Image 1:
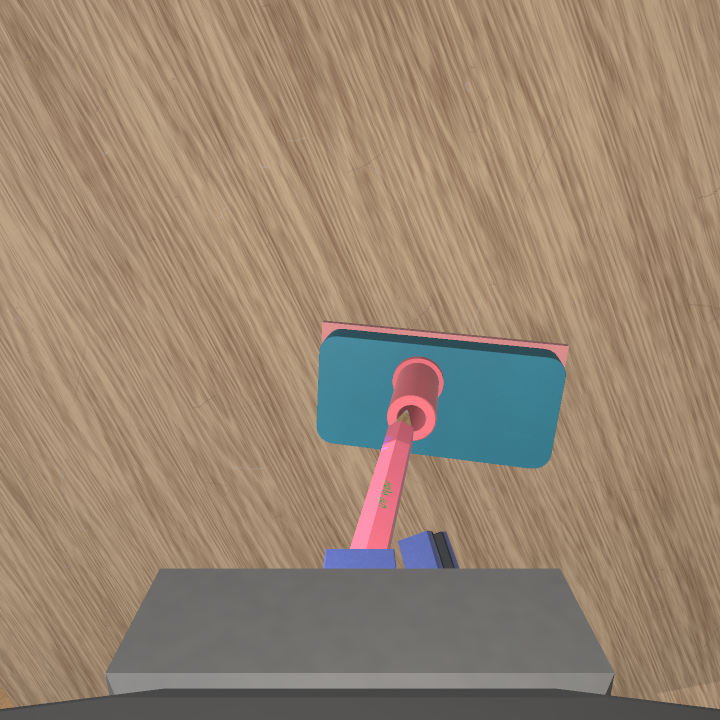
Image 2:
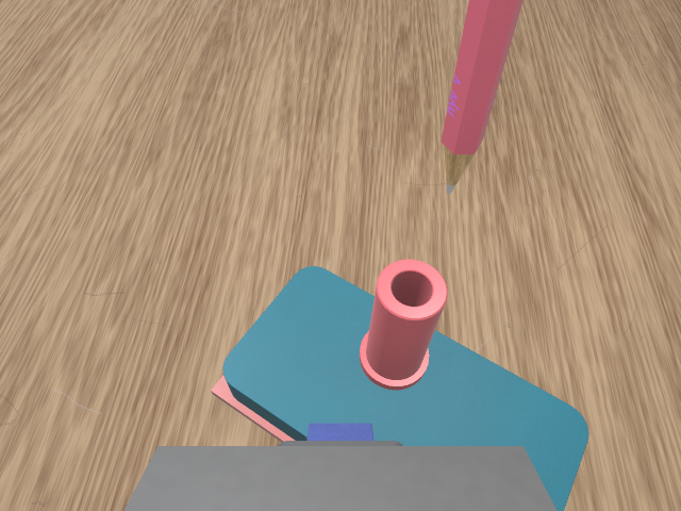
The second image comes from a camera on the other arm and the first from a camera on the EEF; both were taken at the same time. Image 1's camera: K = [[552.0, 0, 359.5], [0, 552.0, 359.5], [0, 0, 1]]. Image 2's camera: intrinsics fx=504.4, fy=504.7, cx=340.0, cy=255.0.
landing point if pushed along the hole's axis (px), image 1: [411, 386]
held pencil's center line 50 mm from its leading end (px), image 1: [384, 495]
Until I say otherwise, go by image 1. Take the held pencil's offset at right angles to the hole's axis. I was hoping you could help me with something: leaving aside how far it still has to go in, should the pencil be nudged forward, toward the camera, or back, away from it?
back
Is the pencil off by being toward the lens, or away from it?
Toward the lens, 12.7 mm.
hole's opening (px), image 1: [411, 418]
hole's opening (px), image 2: [412, 287]
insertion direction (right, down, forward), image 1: [0.16, -0.30, 0.94]
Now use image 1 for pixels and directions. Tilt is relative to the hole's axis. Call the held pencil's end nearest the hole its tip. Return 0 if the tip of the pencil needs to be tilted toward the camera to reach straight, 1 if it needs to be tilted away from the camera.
1
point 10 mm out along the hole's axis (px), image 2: [418, 266]
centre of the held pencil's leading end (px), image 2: [448, 193]
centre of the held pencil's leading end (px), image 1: [406, 411]
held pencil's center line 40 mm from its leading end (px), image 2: [487, 34]
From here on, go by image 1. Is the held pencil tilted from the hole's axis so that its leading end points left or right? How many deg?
right, 1 degree
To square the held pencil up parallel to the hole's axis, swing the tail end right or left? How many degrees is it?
right, 1 degree
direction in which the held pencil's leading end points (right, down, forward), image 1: [0.19, -0.32, 0.93]
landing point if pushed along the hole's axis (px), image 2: [431, 252]
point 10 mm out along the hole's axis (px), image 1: [409, 429]
